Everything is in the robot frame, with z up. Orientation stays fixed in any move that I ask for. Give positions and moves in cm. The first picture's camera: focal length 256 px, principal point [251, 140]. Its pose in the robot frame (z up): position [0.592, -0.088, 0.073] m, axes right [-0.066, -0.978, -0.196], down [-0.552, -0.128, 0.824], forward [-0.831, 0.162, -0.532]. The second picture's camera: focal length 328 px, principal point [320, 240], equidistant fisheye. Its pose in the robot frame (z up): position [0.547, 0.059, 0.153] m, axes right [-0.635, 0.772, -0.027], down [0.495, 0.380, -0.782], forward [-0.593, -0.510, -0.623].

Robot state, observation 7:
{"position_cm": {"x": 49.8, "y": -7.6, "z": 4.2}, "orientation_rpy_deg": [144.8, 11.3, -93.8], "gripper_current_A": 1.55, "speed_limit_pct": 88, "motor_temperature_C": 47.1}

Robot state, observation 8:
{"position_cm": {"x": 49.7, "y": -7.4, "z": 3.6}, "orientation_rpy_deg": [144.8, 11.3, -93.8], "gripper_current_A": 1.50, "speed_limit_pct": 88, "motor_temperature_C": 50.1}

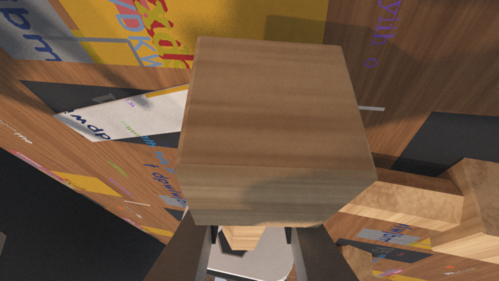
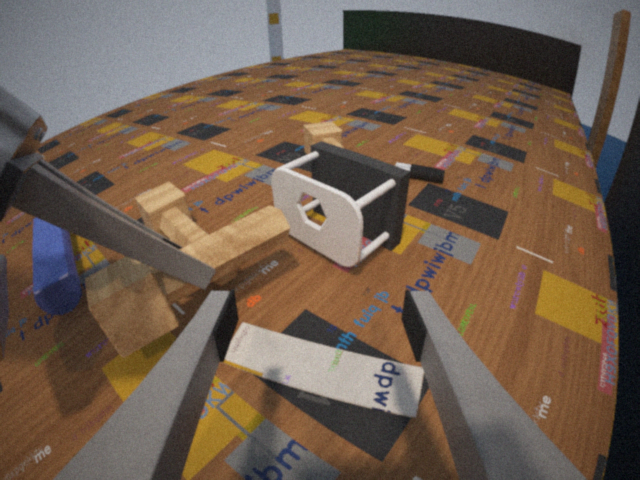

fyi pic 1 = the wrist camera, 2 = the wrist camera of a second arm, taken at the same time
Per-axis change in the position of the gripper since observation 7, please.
{"x": -0.1, "y": 0.2, "z": -0.6}

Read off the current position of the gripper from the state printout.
{"x": 49.7, "y": -7.4, "z": 3.6}

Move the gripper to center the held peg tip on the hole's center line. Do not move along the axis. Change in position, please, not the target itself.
{"x": 0.0, "y": 0.6, "z": -0.1}

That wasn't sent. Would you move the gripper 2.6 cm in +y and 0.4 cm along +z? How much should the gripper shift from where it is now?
{"x": 0.0, "y": 2.6, "z": 0.4}
